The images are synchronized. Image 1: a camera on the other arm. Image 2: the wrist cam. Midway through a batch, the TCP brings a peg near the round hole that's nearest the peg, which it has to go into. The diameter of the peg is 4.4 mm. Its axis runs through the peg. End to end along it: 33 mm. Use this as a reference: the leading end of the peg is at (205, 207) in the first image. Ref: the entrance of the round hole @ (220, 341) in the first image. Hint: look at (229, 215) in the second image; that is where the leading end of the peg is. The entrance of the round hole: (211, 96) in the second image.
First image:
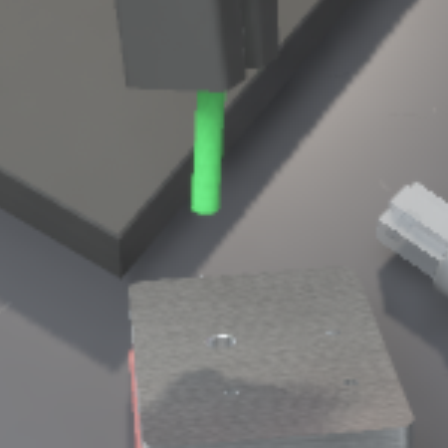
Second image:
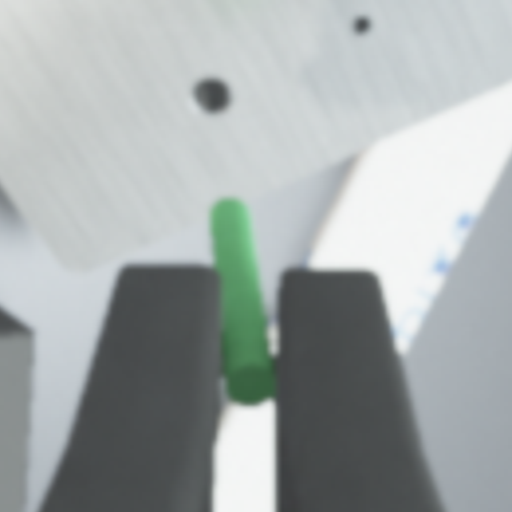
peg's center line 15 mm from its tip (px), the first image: (209, 123)
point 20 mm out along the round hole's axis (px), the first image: (215, 230)
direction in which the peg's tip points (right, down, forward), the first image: [-0.06, 0.91, 0.42]
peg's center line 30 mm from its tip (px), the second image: (248, 366)
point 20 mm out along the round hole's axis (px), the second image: (208, 186)
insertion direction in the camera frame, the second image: [0.00, -0.66, 0.75]
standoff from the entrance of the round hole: 24.8 mm
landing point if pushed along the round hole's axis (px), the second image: (230, 102)
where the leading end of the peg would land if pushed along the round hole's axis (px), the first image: (212, 346)
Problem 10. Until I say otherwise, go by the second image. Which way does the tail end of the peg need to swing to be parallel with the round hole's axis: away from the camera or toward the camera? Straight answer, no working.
away
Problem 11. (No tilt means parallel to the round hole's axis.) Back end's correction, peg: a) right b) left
b
